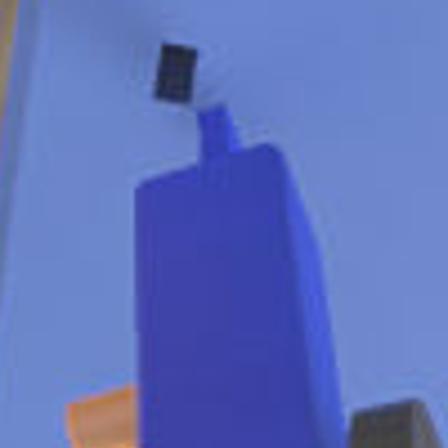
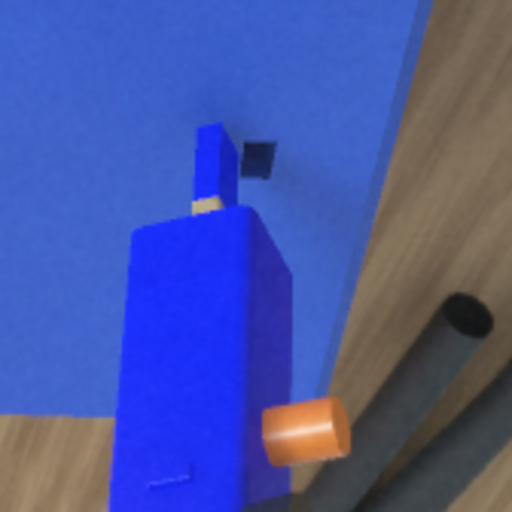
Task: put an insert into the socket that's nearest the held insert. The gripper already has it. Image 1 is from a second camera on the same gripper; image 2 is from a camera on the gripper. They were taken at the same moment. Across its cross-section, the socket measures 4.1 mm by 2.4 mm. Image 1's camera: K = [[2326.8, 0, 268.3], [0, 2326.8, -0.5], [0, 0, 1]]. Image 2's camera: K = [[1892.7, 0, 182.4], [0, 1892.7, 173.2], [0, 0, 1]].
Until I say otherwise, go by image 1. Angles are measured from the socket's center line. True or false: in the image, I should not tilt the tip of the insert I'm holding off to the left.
True
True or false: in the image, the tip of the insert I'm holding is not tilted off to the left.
False
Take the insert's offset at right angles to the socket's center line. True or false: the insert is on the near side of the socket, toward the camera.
False
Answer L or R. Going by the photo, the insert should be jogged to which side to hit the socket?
L
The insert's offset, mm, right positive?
3.1 mm
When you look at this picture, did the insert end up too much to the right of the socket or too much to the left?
right
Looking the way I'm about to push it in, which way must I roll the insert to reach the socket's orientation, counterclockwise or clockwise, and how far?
Clockwise, 28°.
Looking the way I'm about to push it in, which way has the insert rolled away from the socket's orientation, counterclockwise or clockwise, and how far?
Counterclockwise, 28°.
